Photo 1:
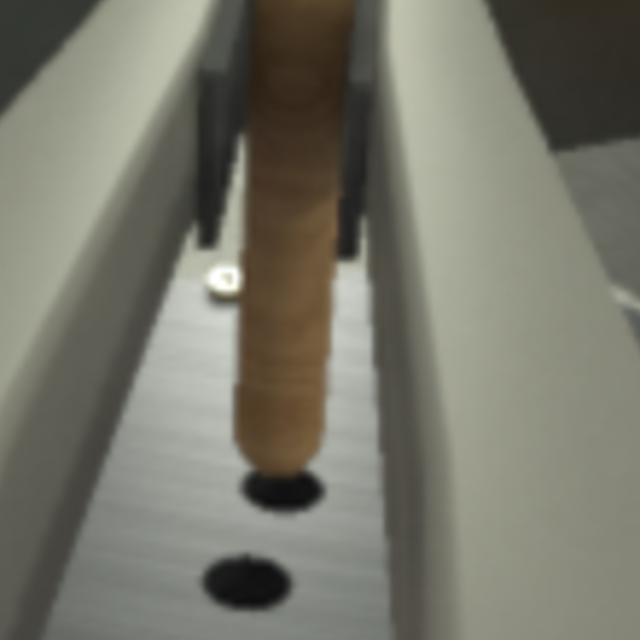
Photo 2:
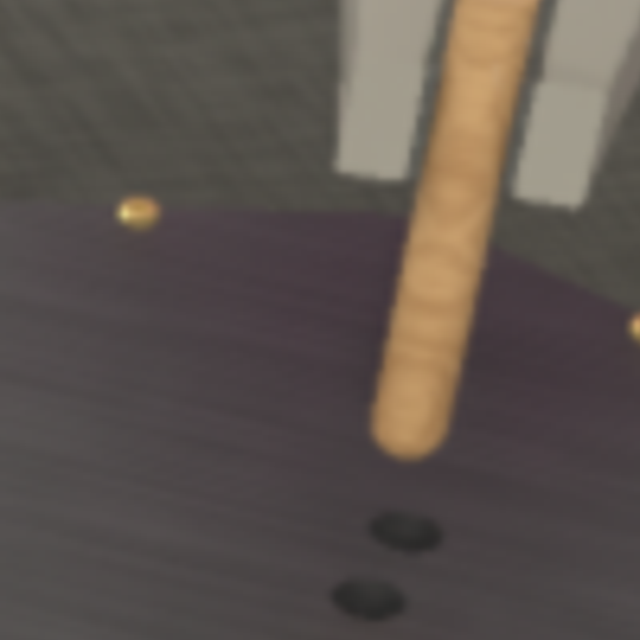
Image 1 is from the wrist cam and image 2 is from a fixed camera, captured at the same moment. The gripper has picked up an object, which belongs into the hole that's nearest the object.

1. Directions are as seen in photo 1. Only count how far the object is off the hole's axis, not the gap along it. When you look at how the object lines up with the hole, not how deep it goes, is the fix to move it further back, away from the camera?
No
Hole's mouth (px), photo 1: (247, 582)
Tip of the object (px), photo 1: (276, 466)
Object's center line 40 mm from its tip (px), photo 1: (302, 41)
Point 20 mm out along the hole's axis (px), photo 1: (256, 399)
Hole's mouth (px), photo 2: (406, 532)
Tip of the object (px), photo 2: (404, 452)
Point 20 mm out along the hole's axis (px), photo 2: (439, 374)
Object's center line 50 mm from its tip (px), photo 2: (491, 30)
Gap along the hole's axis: 11.4 mm
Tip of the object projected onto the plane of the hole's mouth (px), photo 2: (385, 541)
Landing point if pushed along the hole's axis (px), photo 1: (270, 566)
